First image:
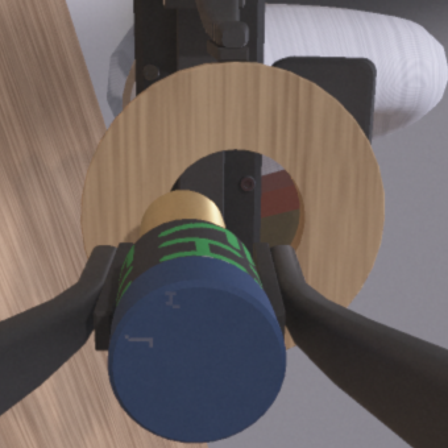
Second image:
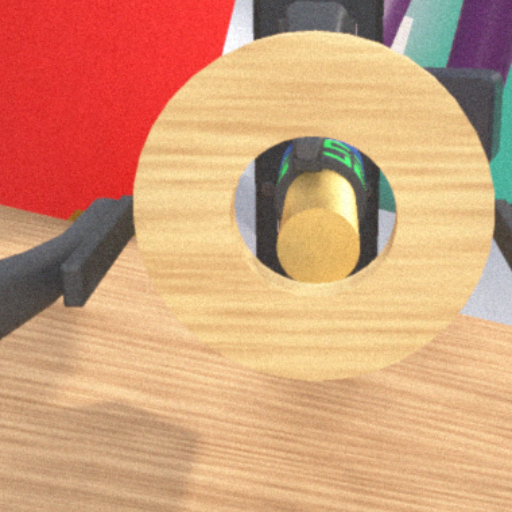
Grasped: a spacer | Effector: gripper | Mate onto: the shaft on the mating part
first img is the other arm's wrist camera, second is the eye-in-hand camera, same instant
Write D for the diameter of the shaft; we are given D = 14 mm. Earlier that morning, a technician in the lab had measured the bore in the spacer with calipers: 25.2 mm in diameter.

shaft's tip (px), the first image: [182, 231]
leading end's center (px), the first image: [234, 220]
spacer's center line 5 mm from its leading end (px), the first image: [232, 214]
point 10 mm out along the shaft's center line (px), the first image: [180, 216]
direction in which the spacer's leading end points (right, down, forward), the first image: [0.06, 0.29, -0.95]
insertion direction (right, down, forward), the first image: [0.06, 0.32, -0.95]
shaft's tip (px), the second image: [318, 248]
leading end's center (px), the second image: [315, 208]
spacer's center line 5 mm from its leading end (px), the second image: [313, 218]
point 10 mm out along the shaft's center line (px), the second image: [317, 269]
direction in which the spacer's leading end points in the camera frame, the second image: [0.02, -0.31, 0.95]
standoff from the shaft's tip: 8.2 mm
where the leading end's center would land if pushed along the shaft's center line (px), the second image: [316, 193]
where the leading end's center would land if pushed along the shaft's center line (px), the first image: [239, 232]
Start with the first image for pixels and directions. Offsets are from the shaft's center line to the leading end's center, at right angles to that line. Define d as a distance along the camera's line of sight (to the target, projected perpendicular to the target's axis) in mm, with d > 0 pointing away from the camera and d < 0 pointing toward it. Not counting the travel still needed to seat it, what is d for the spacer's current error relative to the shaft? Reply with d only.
2.5
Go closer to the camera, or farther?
Closer.
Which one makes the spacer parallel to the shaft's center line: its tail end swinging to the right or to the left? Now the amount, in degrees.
0 deg
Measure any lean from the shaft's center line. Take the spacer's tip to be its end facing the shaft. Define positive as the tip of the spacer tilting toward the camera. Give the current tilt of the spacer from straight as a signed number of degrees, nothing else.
2
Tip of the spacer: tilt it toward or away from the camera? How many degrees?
Away, 2°
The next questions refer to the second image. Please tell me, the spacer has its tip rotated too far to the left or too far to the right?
Too far to the right.
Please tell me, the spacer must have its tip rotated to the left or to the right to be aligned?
To the left.
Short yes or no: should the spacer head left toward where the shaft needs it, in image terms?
No
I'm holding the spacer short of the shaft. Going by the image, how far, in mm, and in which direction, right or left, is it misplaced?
0.9 mm, left
